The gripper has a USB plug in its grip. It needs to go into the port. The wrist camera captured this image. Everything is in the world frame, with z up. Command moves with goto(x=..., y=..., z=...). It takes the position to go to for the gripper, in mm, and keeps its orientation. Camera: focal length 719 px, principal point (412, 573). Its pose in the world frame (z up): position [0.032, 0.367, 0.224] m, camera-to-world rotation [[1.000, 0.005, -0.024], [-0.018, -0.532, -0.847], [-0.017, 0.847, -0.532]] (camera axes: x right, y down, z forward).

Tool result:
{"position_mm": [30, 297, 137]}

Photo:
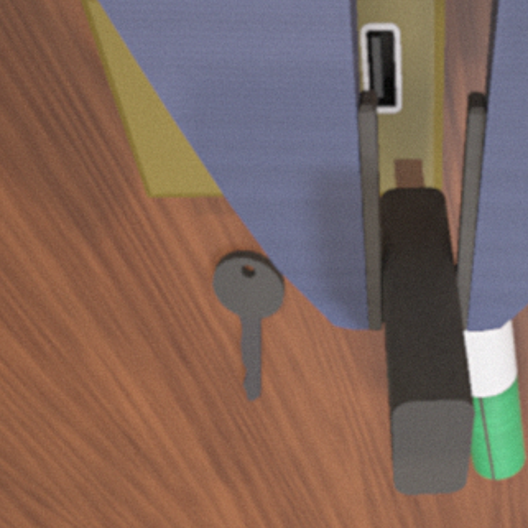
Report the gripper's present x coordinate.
30 mm

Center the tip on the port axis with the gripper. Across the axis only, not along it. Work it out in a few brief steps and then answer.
Now at [30, 297, 137]
Move by [-5, 4, 0]
x: 30 - 5 = 25
y: 297 + 4 = 301
z: 137 + 0 = 137
=> goto(x=25, y=301, z=137)

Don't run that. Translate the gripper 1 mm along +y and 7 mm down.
goto(x=30, y=298, z=130)
